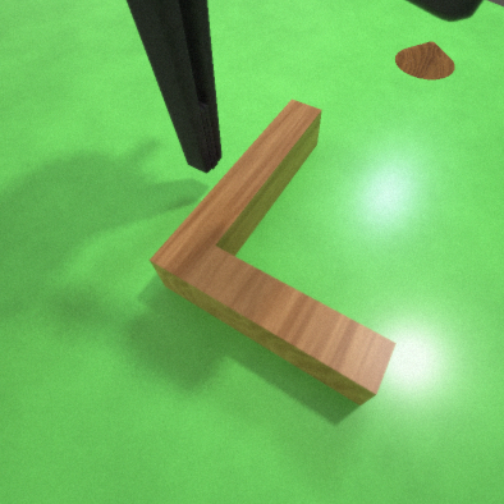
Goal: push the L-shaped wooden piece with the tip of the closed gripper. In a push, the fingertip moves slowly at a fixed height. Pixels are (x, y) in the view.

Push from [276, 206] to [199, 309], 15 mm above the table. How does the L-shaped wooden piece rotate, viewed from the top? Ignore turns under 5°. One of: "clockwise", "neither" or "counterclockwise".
neither
